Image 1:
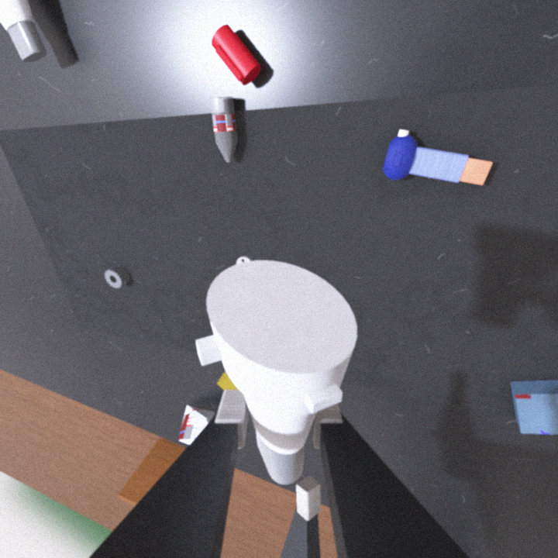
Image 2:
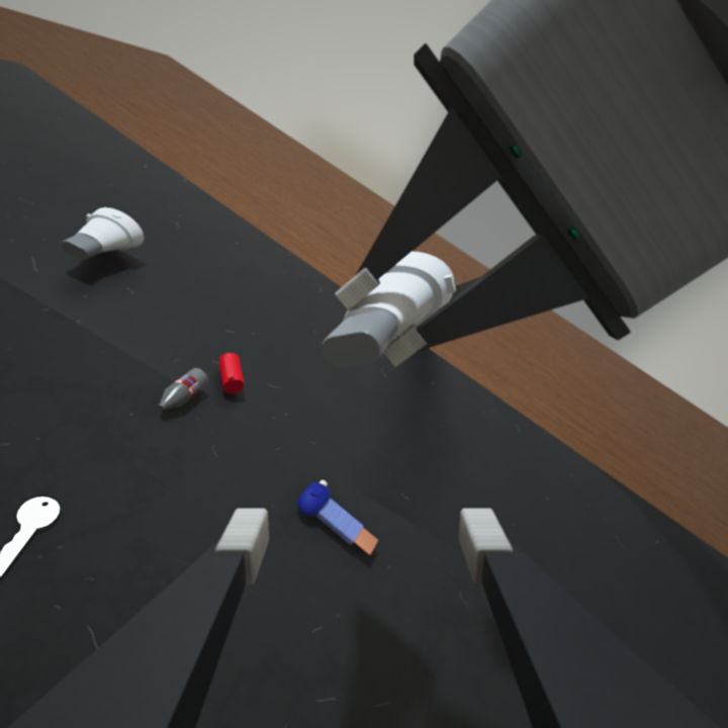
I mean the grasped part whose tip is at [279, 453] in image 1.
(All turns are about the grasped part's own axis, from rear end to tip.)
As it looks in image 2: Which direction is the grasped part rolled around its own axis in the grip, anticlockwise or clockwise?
Clockwise
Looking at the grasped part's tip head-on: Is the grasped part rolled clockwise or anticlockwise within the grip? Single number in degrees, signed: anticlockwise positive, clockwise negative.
-24
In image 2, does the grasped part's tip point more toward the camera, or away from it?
Toward
